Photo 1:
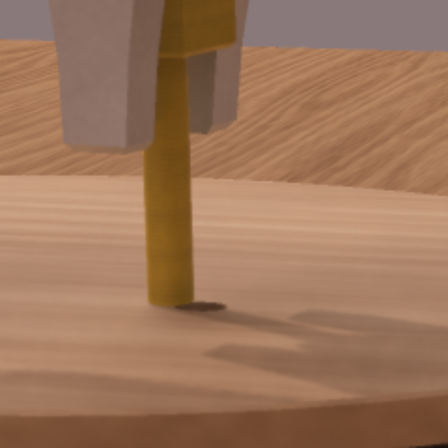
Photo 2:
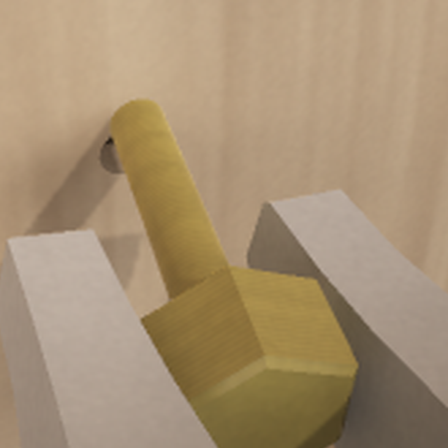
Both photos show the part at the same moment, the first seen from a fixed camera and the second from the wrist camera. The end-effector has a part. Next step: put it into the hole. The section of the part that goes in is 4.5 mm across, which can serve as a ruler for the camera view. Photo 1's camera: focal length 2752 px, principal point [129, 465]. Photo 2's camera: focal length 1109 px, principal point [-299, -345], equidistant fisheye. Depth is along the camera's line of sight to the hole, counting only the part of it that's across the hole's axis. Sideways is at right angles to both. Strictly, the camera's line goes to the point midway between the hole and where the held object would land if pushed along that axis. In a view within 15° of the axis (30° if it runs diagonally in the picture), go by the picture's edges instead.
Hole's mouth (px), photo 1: [201, 306]
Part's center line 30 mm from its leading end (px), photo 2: [244, 403]
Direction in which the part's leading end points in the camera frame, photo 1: [0.04, 0.95, 0.32]
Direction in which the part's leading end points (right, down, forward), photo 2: [0.10, -0.20, 0.97]
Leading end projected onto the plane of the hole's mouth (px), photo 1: [171, 303]
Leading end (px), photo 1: [171, 299]

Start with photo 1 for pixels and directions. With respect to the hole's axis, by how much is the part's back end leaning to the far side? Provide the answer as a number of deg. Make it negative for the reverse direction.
-5.3

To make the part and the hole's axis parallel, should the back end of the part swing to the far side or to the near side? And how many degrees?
Far side, 5.3°
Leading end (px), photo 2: [136, 121]
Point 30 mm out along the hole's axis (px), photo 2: [273, 422]
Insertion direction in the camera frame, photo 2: [0.00, -0.20, 0.98]

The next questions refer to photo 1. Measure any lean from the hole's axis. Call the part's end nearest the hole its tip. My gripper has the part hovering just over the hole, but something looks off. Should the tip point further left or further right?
Further left.

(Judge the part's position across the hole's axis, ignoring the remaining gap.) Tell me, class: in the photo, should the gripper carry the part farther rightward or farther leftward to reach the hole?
It should carry it farther rightward.
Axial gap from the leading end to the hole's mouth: 0.4 mm
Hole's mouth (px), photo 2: [128, 150]
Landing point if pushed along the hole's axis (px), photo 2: [135, 119]

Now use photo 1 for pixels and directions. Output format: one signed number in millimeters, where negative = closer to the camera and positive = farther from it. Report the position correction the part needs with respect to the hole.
-1.3

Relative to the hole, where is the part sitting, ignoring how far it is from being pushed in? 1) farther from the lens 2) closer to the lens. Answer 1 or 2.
1
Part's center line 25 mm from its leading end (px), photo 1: [162, 35]

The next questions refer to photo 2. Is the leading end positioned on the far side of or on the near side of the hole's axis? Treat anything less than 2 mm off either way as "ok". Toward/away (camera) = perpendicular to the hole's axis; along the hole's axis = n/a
Near side

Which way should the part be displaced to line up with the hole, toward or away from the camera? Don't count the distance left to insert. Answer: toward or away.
away
